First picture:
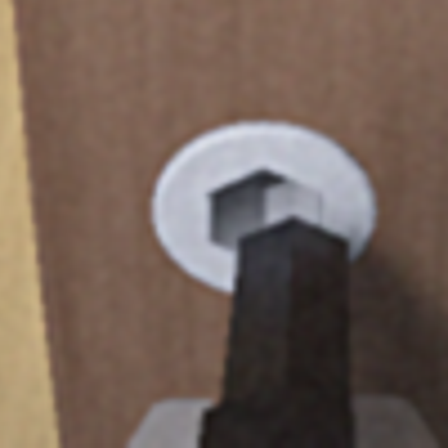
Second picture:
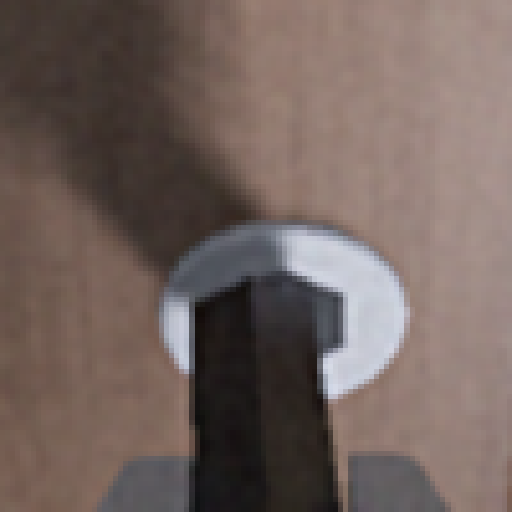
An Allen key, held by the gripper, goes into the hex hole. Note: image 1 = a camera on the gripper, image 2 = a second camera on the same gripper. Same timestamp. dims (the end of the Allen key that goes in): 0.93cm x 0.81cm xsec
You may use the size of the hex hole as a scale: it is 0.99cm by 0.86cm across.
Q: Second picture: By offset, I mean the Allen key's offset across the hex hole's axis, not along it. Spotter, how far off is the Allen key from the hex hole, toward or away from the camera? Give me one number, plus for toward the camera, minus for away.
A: +2.0 mm
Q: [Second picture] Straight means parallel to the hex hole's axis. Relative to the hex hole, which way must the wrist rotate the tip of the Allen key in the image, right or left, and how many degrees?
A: Right, 3 degrees
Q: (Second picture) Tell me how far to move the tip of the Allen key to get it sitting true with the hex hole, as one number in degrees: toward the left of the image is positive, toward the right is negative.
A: -3°
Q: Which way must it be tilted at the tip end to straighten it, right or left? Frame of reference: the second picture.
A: right
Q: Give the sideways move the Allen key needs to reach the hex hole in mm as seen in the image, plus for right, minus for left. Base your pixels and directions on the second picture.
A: +2.1 mm
